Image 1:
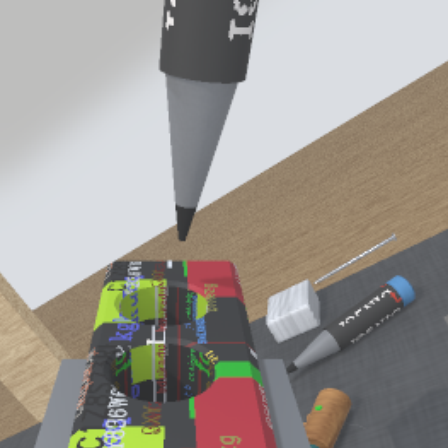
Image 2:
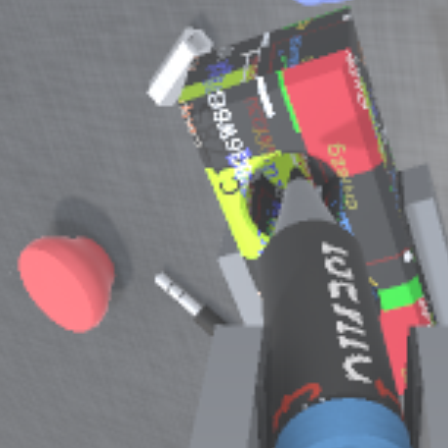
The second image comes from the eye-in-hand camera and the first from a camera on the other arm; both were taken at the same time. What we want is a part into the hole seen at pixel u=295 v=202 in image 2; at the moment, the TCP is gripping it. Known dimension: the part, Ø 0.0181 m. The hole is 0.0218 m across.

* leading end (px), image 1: [181, 239]
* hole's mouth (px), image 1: [163, 301]
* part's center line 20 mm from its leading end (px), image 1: [192, 154]
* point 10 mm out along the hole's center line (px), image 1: [163, 262]
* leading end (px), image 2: [295, 170]
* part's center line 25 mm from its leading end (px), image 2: [306, 234]
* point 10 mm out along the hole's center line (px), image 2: [293, 226]
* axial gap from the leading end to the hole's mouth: 10.7 mm
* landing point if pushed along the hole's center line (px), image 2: [297, 146]
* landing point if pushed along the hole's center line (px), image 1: [181, 280]

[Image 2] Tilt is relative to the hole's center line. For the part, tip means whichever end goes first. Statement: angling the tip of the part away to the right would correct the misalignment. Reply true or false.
true

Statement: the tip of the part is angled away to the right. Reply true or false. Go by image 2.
false

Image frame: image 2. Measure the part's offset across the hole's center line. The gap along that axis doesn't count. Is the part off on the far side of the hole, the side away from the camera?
No

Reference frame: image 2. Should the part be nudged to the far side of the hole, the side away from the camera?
Yes

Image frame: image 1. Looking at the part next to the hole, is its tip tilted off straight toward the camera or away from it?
Its tip is tilted off away from the camera.

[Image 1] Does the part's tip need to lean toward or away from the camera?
It needs to lean toward the camera.
